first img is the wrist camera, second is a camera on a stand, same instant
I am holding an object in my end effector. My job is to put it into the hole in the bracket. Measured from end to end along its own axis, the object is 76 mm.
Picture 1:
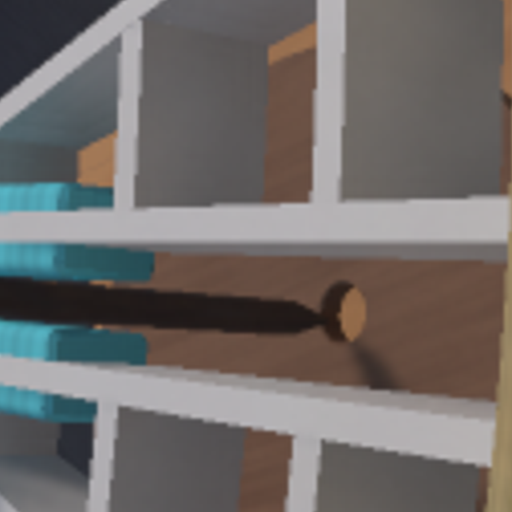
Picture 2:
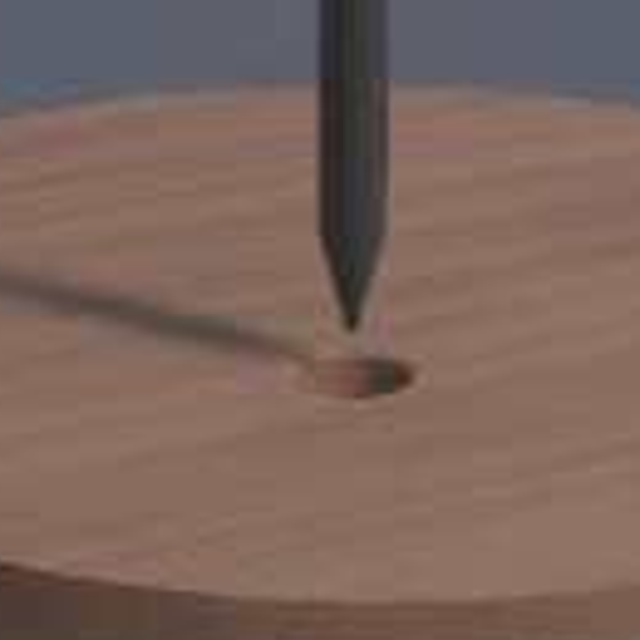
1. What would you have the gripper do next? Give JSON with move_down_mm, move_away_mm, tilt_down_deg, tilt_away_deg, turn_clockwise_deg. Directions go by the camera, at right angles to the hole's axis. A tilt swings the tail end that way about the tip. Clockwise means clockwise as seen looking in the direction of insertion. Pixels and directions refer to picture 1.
{"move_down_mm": -0.8, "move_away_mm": -0.2, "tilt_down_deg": 0, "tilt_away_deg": 0, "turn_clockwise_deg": 0}
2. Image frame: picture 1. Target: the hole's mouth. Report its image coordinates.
x=341, y=313
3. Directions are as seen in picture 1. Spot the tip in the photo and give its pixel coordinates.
x=327, y=320
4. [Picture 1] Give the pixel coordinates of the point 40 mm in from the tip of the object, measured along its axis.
x=10, y=298
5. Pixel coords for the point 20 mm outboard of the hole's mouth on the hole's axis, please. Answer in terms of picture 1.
x=200, y=303
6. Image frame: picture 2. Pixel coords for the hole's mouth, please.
x=351, y=373
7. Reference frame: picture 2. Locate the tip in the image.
x=351, y=330
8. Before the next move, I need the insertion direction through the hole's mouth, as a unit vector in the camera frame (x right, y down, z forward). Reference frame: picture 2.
[-0.01, 0.84, 0.55]
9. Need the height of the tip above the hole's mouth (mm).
2.0 mm
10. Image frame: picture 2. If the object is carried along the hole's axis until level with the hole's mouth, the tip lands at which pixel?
x=351, y=367
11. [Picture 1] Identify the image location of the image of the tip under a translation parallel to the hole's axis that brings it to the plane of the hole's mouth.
x=339, y=321
